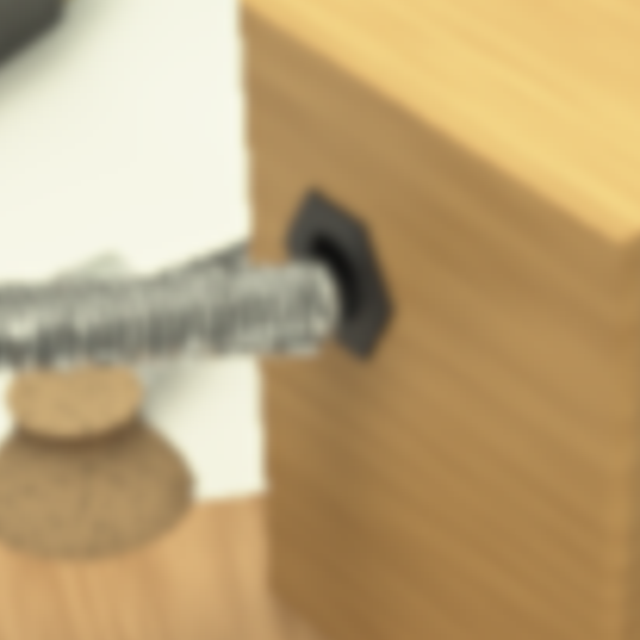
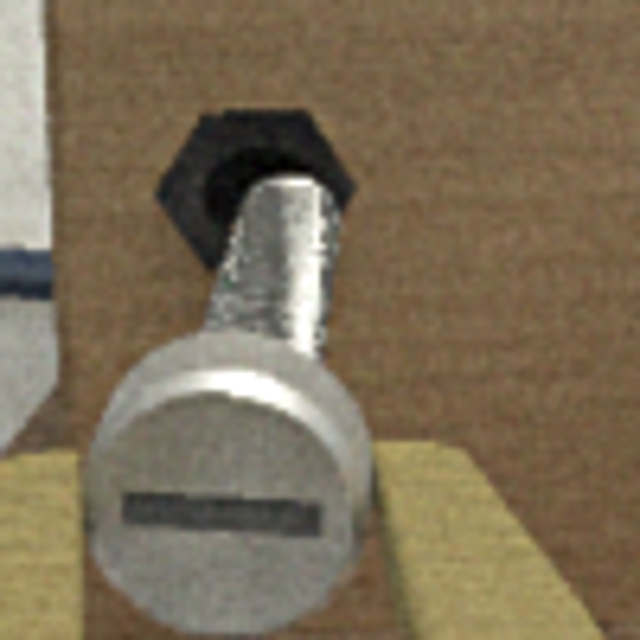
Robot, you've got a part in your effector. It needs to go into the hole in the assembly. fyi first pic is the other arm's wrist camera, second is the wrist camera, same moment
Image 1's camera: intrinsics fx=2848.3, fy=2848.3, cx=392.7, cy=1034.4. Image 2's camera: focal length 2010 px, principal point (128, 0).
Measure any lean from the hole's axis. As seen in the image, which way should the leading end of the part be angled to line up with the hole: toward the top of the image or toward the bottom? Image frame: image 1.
top
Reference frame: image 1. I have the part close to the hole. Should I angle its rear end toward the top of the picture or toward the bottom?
Bottom
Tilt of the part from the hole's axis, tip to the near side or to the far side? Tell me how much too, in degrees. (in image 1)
Far side, 1°
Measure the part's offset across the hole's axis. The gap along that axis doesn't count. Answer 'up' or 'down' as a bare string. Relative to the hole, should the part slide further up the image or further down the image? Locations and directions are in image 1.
up
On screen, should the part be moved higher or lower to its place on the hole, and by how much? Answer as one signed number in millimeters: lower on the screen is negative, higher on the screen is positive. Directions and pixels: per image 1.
+2 mm
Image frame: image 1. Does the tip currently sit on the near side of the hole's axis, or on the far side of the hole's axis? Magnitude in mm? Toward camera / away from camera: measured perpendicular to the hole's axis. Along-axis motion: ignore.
Near side, 2 mm
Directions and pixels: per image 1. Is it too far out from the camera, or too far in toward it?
Too far in toward the camera, 2 mm.
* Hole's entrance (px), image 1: (333, 277)
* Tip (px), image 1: (315, 308)
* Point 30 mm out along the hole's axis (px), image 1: (111, 371)
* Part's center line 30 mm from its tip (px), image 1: (68, 324)
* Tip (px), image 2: (290, 224)
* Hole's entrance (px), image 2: (255, 194)
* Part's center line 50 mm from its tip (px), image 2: (241, 429)
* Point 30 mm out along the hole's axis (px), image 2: (285, 371)
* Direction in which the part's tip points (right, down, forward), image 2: [0.15, -0.19, 0.97]
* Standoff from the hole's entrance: 5 mm
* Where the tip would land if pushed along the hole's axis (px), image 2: (285, 199)
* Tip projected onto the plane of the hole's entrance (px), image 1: (349, 293)
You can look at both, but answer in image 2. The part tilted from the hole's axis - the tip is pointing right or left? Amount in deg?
Right, 7°
